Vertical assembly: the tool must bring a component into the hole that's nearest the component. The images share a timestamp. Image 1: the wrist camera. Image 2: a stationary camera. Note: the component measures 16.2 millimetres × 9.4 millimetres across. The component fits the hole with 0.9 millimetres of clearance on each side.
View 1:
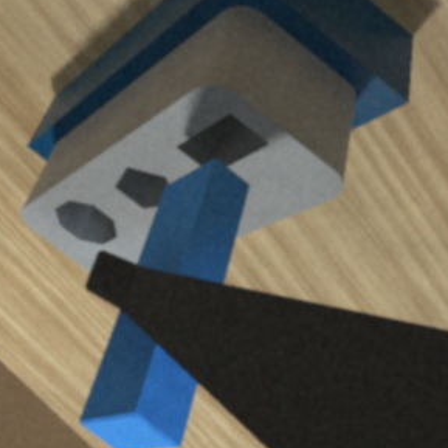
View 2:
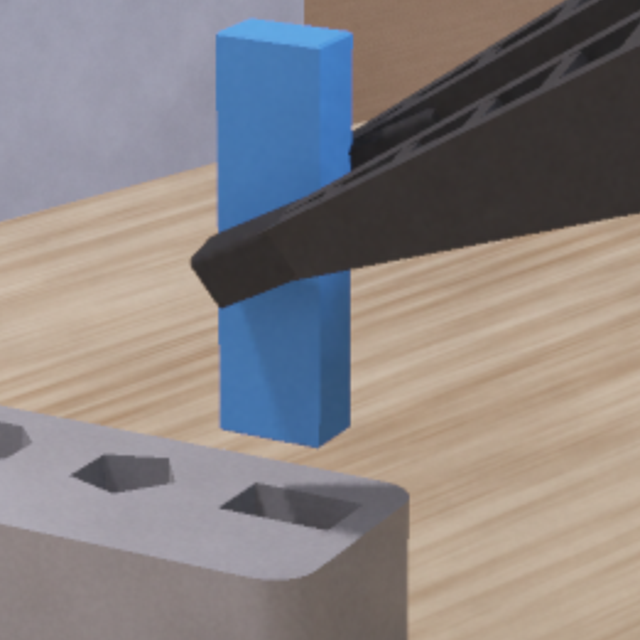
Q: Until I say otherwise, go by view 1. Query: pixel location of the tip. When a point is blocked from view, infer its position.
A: x=206, y=183
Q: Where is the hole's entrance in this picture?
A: x=220, y=145
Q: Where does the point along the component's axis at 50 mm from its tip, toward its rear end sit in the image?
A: x=140, y=391
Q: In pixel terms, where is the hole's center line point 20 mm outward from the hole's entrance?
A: x=200, y=211
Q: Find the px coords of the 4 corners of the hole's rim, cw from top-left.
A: x=175, y=146, x=230, y=113, x=269, y=144, x=212, y=175
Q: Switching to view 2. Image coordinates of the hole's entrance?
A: x=290, y=506
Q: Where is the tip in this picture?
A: x=285, y=430
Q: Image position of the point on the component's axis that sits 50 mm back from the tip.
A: x=284, y=89
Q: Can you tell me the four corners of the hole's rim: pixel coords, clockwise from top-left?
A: x=217, y=508, x=255, y=482, x=363, y=504, x=327, y=531
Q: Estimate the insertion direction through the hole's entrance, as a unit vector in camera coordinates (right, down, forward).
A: [-0.01, 0.92, 0.38]
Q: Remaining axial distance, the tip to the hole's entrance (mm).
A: 11.6 mm
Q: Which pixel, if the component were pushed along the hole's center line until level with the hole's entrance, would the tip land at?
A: x=285, y=505
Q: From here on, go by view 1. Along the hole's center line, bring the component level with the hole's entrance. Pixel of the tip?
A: x=218, y=147
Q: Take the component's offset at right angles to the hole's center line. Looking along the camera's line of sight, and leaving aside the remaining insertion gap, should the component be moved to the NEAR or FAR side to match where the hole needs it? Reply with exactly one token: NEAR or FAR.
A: NEAR
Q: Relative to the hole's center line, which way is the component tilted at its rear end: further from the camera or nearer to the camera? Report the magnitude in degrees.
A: 0°
